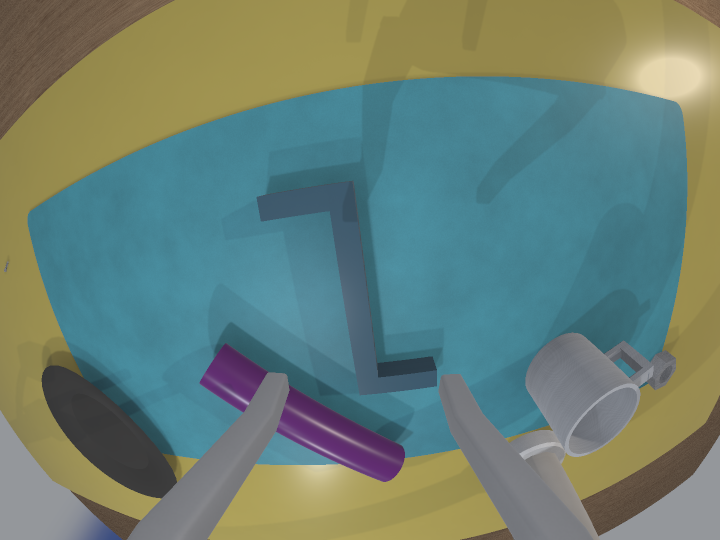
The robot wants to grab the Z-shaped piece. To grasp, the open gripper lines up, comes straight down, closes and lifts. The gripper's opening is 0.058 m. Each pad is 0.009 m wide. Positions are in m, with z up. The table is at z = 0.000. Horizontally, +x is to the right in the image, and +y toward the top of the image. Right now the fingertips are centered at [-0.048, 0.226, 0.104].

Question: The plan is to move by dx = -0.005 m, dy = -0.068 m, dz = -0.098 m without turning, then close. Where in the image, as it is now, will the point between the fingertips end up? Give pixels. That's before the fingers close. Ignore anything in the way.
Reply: [357, 374]

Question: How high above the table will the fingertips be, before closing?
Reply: 0.006 m

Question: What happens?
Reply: A finger hits the Z-shaped piece on the way in.

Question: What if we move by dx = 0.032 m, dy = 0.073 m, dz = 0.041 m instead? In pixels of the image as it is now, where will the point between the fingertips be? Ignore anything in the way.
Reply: [540, 201]

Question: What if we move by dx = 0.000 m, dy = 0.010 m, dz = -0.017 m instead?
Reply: [364, 340]

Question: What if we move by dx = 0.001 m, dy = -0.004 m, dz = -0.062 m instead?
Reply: [366, 320]
